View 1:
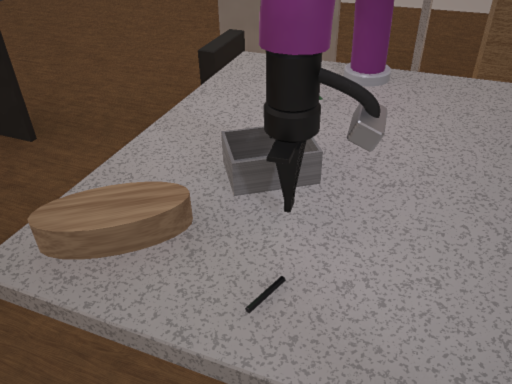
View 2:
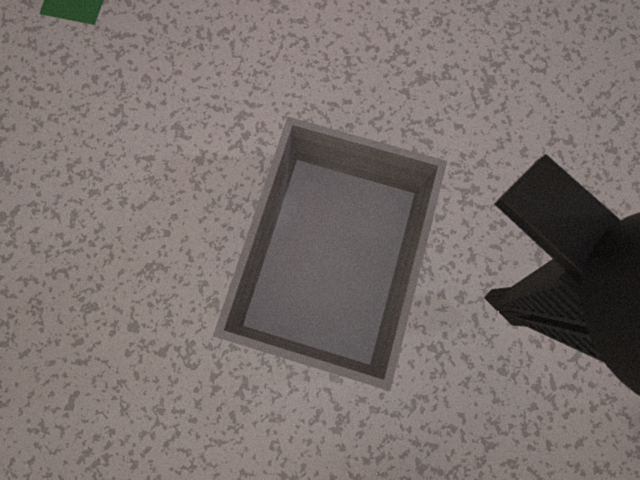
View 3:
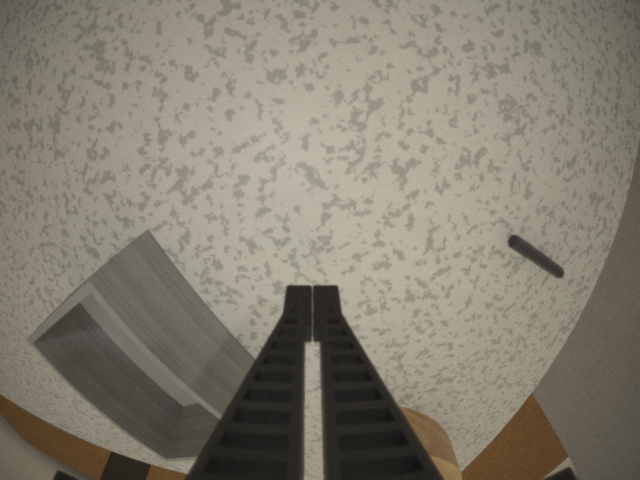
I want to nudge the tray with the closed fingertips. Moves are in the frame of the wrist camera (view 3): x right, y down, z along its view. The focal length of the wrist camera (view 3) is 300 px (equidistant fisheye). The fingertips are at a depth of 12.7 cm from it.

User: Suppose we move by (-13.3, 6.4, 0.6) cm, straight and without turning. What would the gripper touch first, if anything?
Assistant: The tray

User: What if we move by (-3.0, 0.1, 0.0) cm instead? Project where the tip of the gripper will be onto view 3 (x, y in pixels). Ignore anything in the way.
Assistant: (243, 294)

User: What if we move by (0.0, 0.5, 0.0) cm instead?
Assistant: (312, 302)
